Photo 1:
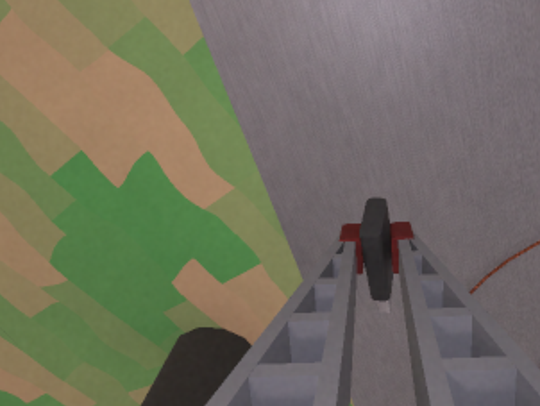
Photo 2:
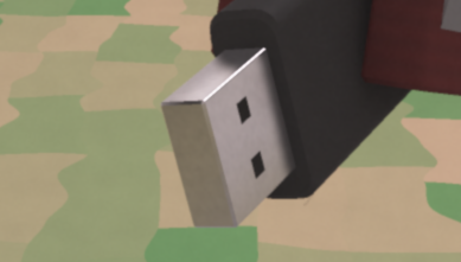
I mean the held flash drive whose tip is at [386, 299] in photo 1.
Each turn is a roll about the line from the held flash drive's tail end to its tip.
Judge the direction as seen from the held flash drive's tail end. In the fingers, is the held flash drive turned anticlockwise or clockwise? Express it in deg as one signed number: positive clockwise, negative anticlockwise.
10
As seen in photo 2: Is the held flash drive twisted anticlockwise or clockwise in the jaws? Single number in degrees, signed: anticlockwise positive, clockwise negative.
10
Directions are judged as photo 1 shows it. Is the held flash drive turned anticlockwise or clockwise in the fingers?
clockwise
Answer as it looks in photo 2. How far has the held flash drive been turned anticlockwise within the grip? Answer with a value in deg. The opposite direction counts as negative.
10
